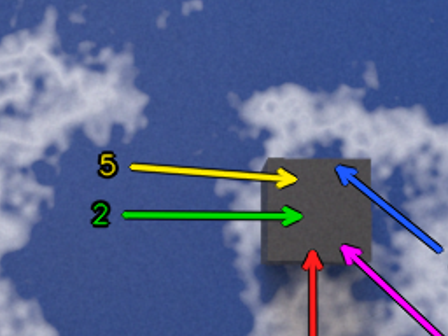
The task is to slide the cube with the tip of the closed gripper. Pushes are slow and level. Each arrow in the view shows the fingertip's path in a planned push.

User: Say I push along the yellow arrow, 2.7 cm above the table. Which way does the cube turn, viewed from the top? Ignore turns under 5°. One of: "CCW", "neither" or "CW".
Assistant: CW
